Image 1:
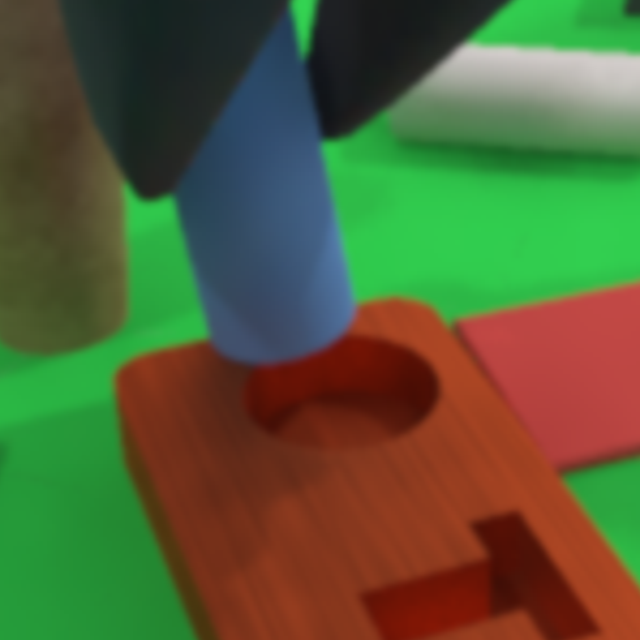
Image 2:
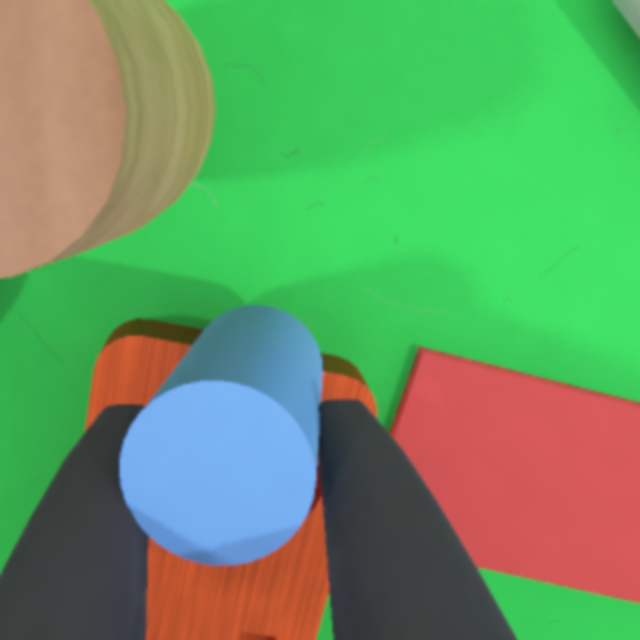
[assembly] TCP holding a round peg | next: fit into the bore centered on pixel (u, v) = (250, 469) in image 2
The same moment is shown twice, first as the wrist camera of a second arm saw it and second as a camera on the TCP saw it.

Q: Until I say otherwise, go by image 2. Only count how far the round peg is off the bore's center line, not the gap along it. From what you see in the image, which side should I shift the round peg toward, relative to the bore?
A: The left
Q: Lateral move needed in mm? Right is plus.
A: -2.3 mm
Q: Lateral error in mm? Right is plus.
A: 2.3 mm
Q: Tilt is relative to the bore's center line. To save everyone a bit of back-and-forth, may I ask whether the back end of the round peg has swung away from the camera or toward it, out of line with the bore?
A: Toward
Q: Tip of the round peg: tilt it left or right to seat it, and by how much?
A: Left by 7°
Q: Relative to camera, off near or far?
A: Near
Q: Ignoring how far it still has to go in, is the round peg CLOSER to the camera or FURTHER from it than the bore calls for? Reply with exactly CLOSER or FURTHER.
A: CLOSER
